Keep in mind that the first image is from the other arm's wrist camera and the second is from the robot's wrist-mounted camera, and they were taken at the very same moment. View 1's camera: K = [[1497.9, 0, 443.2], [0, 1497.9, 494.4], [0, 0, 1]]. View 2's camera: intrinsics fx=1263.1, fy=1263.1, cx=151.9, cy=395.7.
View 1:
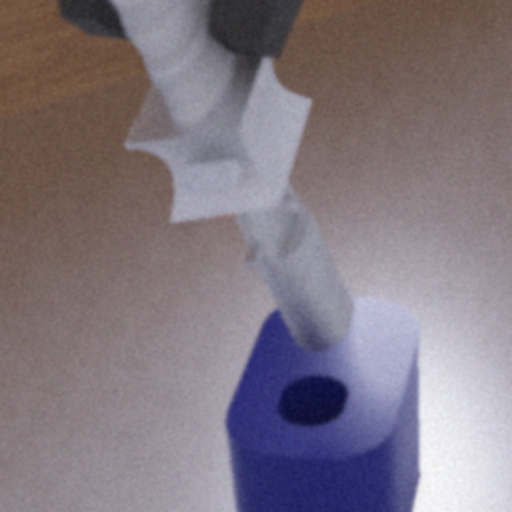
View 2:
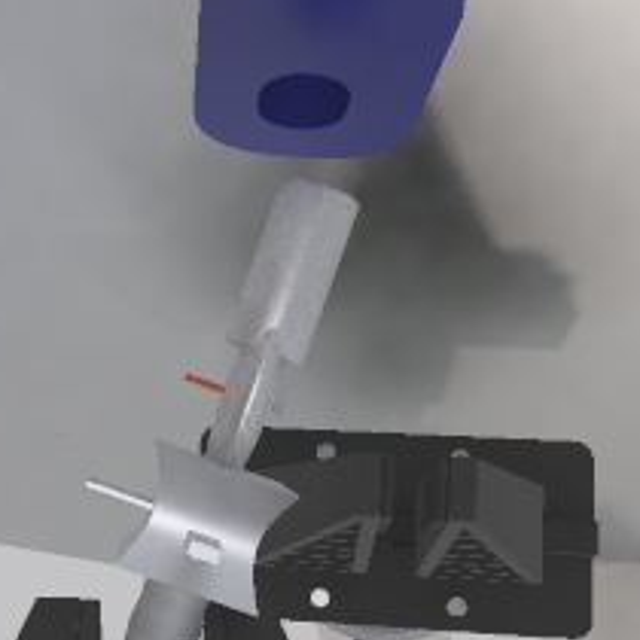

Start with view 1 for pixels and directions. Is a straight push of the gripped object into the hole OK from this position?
No. Tilt the gripped object's tail end 18° right and 10° away from the camera, pivoting on its leading end. Turn it 3° counterclockwise, as seen from its tail end. Move the gripped object 3 mm left and 2 mm toward the camera. Then slide it straight in.
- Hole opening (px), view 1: (313, 400)
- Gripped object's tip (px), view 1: (326, 323)
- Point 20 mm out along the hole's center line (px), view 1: (305, 289)
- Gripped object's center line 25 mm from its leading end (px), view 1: (262, 199)
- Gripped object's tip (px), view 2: (319, 194)
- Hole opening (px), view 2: (303, 102)
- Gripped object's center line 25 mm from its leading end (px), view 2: (244, 405)
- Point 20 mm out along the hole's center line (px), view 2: (293, 265)
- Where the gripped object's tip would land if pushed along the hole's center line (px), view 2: (325, 92)
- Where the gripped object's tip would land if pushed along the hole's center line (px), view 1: (330, 390)
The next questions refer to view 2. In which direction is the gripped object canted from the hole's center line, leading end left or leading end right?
Right
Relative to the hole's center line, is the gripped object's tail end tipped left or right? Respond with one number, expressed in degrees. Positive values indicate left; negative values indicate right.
16
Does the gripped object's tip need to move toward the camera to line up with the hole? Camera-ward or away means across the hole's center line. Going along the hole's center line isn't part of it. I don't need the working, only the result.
No
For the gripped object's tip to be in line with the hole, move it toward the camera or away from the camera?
Away
